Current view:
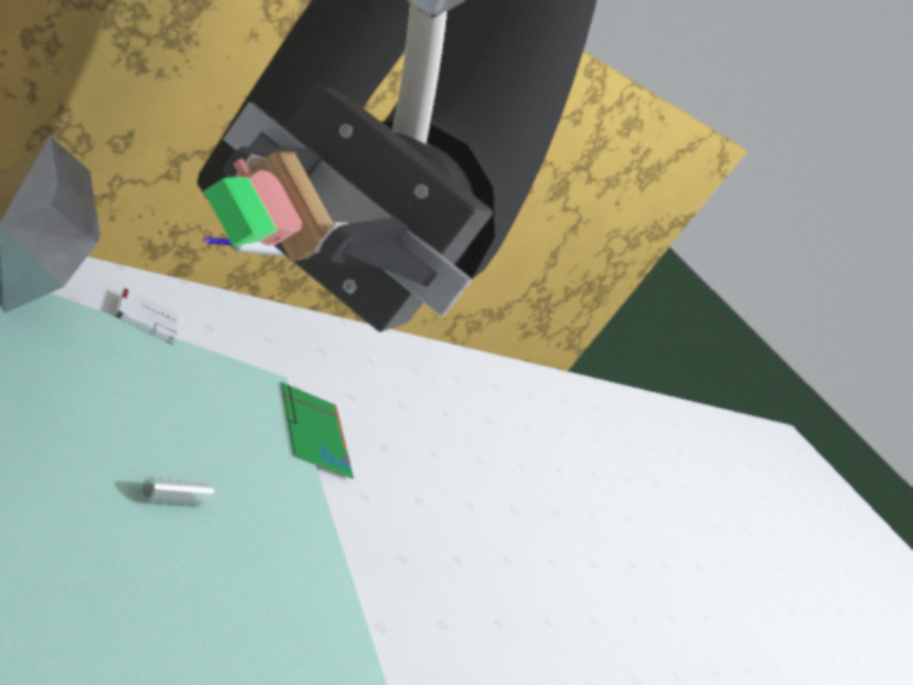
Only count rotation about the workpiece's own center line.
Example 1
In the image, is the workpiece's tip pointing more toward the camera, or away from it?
toward

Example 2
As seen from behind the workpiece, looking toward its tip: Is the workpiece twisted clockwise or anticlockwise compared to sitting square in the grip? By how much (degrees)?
anticlockwise, 23°

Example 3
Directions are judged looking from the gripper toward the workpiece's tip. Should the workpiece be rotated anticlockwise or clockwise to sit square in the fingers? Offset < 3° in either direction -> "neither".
clockwise
